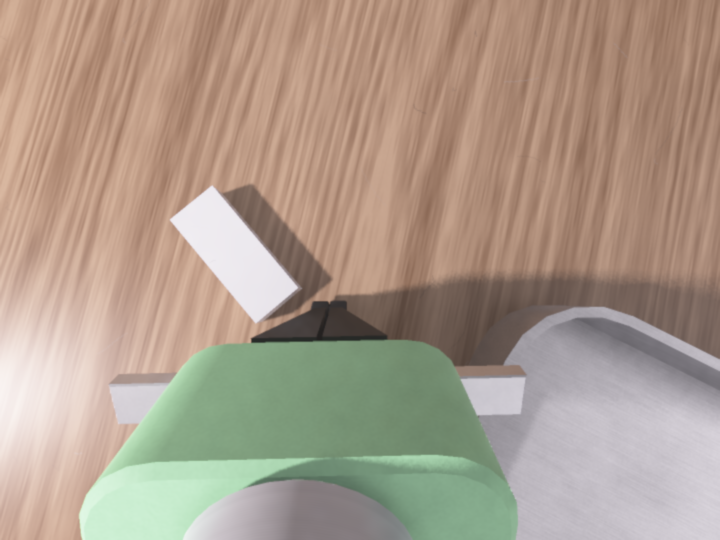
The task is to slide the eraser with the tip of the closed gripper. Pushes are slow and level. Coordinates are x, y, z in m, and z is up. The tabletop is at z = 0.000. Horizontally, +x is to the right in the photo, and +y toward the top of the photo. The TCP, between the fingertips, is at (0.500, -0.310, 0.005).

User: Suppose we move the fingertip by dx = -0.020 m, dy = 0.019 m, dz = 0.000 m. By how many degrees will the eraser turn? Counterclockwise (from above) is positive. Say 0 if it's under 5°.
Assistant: 10
